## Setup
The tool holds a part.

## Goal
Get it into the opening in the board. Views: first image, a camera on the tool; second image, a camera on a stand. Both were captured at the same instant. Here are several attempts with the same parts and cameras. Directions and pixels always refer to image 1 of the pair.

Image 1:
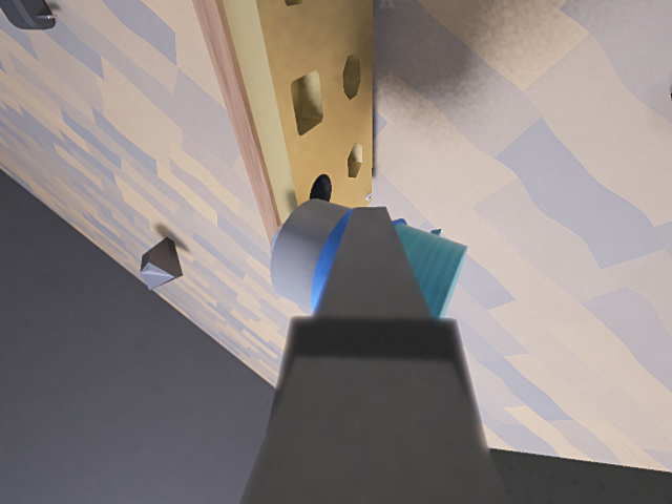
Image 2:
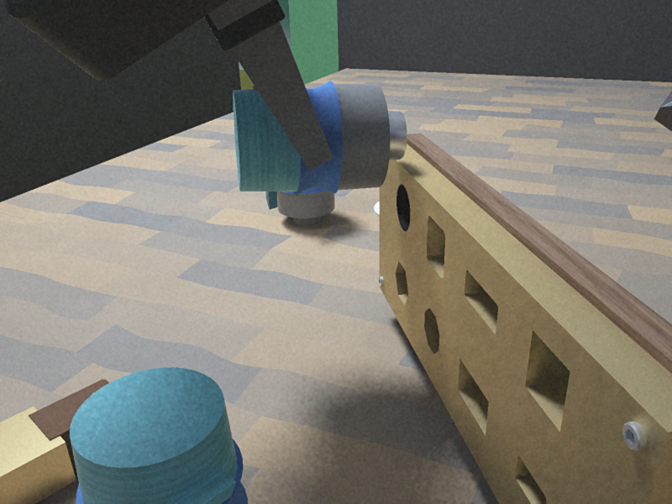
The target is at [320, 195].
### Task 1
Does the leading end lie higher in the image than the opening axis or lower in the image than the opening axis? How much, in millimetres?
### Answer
Lower, 19.9 mm
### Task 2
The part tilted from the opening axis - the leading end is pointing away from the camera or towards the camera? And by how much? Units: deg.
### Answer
Away, 2°
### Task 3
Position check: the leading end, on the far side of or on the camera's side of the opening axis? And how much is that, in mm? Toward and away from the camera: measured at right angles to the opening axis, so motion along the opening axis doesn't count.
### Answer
Camera's side, 15.8 mm
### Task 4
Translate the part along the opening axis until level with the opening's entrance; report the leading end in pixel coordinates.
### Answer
[284, 241]
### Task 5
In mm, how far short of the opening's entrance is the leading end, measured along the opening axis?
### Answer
0.5 mm

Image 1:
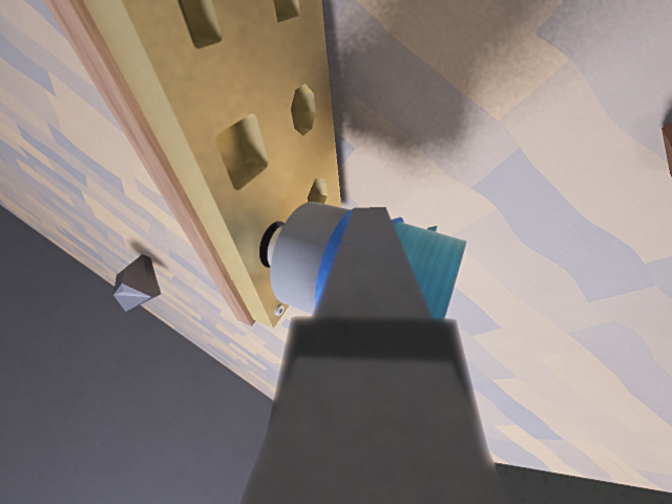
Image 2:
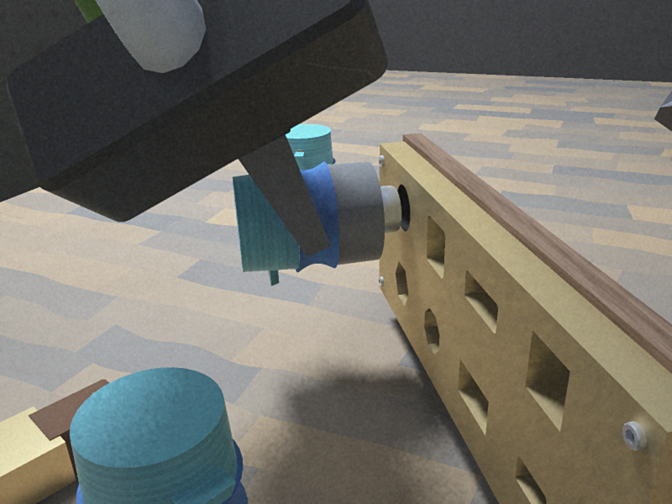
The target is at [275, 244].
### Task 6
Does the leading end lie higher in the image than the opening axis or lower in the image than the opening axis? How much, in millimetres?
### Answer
0.0 mm
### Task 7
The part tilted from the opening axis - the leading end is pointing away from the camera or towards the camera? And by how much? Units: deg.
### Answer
0°
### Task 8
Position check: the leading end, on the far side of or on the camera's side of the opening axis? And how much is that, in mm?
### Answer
0.0 mm
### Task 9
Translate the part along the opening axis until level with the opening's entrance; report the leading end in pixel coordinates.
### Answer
[275, 244]
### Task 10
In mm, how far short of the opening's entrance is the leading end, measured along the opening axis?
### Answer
3.0 mm

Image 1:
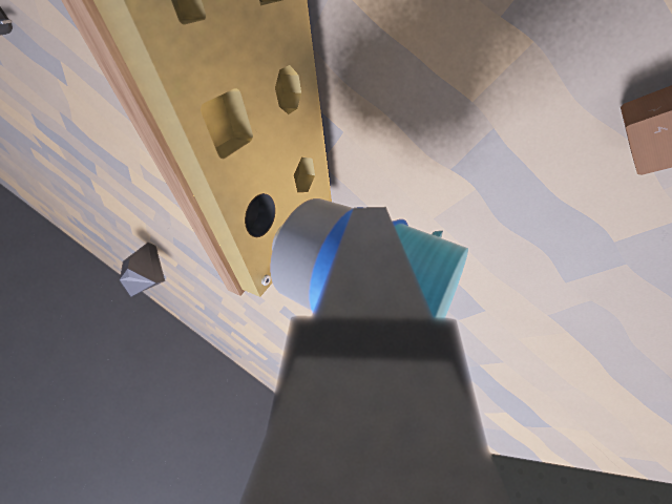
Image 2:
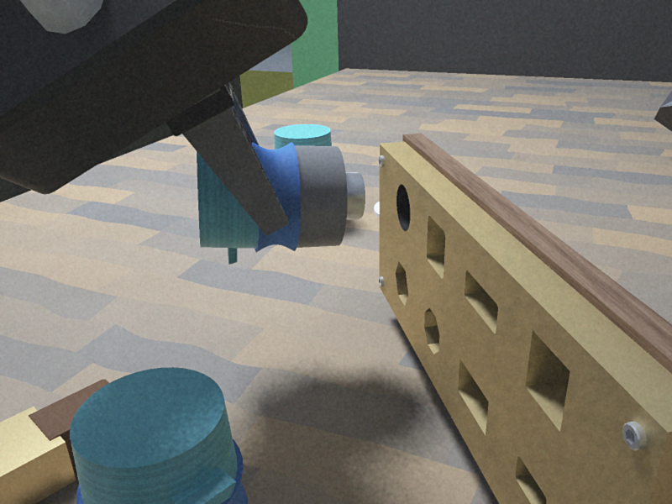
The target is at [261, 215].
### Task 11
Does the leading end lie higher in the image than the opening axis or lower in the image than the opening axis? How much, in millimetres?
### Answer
Lower, 5.8 mm
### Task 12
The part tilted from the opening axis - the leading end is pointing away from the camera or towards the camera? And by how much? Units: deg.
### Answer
Away, 3°
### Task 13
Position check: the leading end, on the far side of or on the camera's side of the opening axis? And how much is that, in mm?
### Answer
Camera's side, 0.7 mm
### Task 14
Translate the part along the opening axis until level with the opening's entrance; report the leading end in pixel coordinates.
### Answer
[255, 230]
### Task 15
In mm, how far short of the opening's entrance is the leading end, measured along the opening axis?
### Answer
14.9 mm

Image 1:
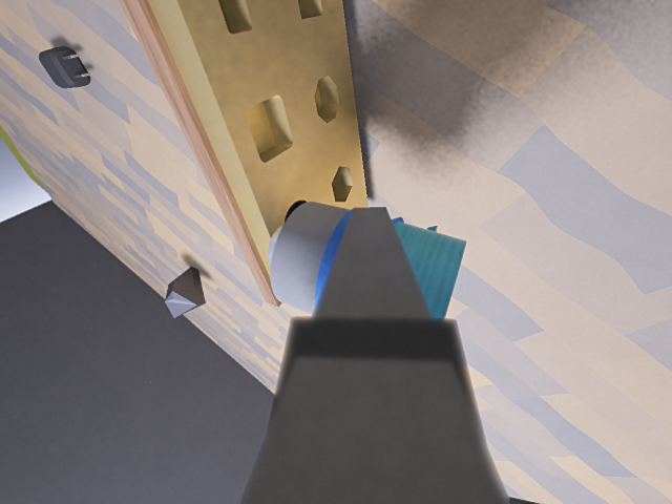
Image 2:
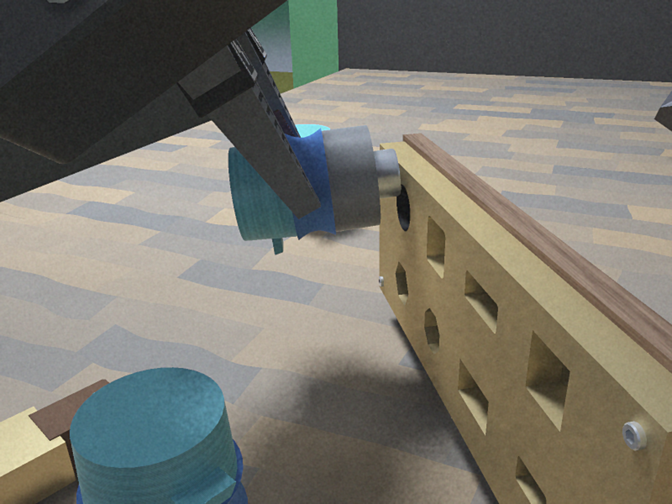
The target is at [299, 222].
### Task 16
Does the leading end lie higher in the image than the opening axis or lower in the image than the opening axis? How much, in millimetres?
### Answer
Lower, 9.9 mm
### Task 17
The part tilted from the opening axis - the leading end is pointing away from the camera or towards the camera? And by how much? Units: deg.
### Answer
Towards, 9°
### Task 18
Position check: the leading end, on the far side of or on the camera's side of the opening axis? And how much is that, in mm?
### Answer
Camera's side, 8.6 mm
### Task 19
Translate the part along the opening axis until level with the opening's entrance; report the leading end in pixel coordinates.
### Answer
[277, 245]
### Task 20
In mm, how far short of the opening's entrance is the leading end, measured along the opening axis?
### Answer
2.3 mm

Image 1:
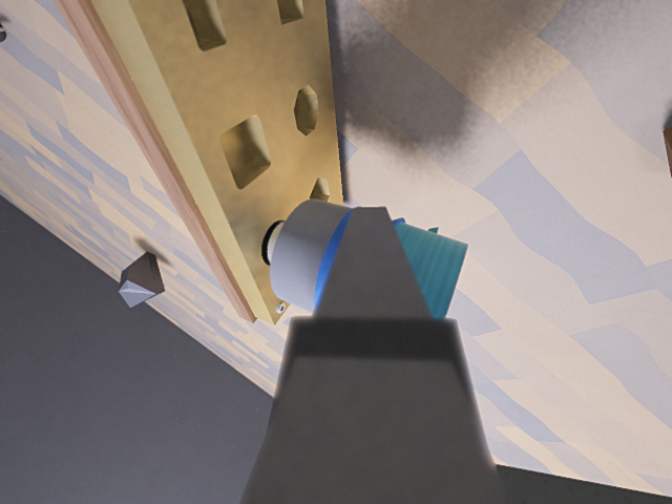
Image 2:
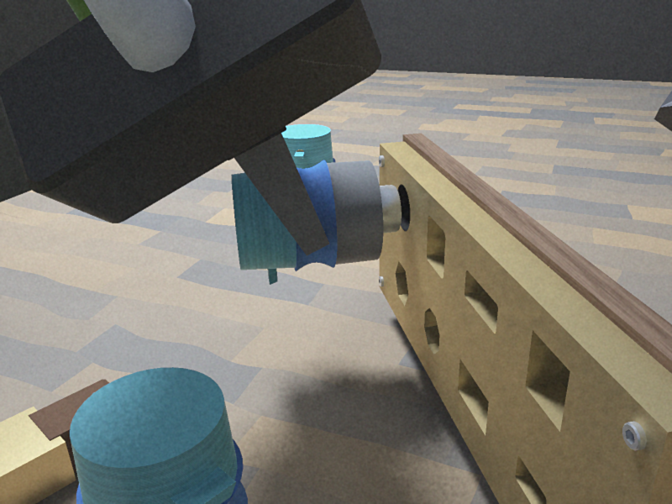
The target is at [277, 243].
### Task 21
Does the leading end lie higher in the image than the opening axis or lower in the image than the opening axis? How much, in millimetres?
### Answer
Higher, 0.5 mm
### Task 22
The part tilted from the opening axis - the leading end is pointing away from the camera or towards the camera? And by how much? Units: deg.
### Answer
Towards, 1°
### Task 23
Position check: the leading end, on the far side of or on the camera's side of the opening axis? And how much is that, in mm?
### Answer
Camera's side, 2.1 mm
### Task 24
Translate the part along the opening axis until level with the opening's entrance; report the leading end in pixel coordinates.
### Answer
[274, 240]
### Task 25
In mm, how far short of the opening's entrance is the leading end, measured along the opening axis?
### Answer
3.4 mm

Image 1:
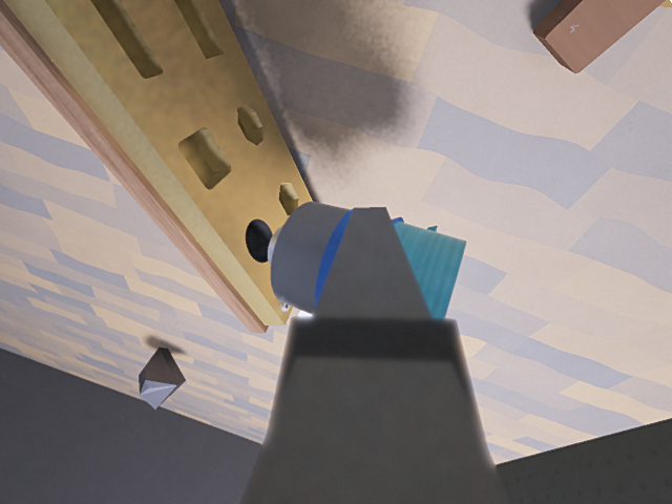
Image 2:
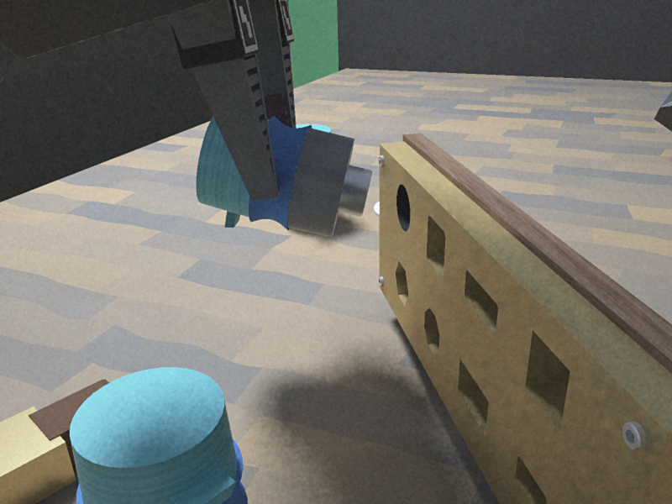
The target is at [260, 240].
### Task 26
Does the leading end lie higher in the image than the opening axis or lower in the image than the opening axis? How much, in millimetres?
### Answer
Lower, 3.3 mm
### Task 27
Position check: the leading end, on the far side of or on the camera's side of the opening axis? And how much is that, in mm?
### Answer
Camera's side, 6.0 mm
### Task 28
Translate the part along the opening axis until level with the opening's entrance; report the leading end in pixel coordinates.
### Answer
[251, 251]
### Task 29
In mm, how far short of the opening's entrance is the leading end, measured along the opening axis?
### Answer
13.2 mm
